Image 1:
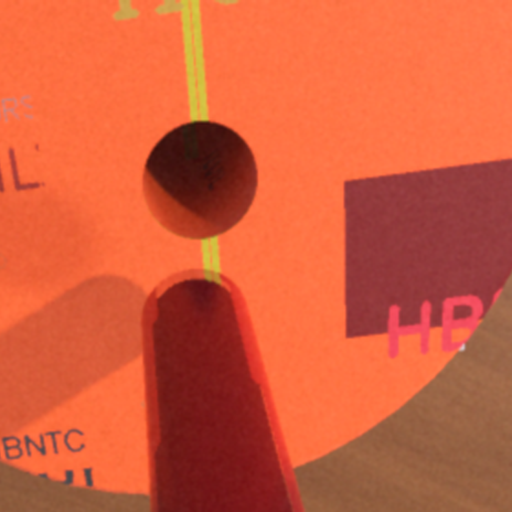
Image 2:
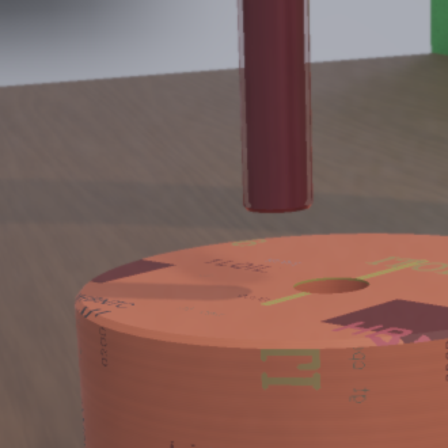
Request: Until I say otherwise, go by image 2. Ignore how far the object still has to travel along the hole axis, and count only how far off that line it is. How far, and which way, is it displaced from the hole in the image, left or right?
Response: 11.7 mm left

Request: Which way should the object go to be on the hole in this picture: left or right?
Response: right

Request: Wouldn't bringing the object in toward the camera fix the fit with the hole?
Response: No

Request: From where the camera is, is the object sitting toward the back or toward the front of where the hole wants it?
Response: front
